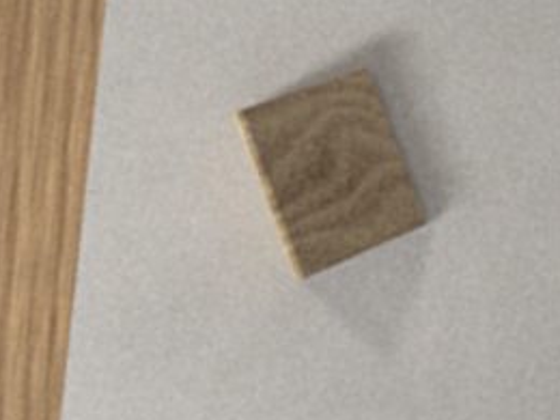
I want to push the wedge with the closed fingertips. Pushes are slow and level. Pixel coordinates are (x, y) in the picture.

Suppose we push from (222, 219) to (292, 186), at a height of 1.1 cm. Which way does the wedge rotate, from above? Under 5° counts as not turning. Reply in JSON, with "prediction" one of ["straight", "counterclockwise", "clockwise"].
{"prediction": "straight"}
